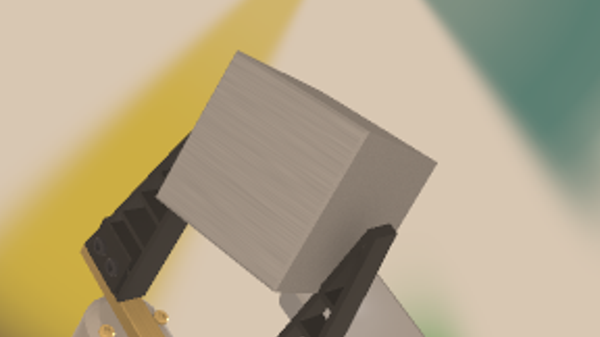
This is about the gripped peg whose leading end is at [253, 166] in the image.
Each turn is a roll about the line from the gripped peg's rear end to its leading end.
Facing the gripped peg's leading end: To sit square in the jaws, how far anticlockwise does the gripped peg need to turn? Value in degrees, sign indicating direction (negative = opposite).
-17.2
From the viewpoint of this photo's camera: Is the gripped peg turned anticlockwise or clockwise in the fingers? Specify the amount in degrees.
17.2 degrees anticlockwise
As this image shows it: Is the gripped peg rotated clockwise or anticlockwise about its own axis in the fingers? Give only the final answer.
Anticlockwise
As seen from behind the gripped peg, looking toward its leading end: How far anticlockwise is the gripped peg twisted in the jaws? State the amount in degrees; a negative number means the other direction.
-17.2
